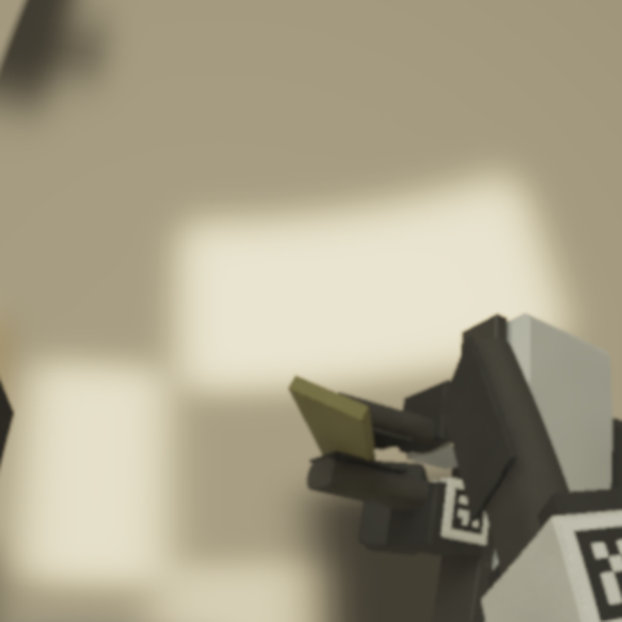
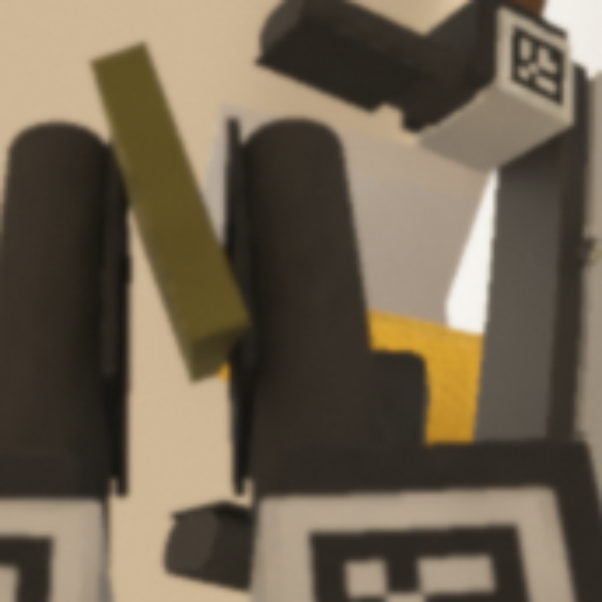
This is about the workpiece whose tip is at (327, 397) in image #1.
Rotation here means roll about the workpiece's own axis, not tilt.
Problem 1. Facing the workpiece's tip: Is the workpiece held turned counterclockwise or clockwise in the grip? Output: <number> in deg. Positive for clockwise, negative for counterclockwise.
+19
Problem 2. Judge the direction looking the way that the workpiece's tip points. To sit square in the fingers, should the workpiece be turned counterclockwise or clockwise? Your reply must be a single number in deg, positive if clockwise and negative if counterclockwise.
+19
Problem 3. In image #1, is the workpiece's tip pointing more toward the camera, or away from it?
toward
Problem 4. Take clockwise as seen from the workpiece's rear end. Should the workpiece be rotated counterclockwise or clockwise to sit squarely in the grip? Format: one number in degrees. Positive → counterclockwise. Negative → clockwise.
-19
